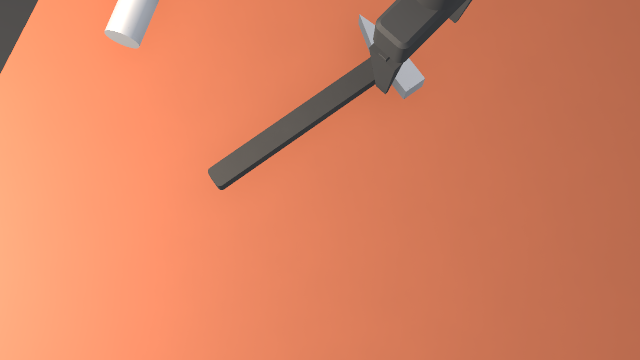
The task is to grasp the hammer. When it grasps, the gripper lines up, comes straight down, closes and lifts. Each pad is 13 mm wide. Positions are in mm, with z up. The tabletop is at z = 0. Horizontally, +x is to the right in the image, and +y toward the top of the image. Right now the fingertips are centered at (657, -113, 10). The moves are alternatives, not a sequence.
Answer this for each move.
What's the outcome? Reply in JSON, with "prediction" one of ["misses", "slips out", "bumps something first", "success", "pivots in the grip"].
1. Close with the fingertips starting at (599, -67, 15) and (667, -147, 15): {"prediction": "slips out"}
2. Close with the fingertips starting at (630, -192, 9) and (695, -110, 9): {"prediction": "slips out"}
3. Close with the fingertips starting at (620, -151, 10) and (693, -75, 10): {"prediction": "success"}
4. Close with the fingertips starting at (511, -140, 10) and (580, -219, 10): {"prediction": "pivots in the grip"}
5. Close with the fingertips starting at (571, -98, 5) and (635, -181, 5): {"prediction": "success"}
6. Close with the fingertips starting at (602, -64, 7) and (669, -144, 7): {"prediction": "slips out"}
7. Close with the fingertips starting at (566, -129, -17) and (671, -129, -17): {"prediction": "bumps something first"}
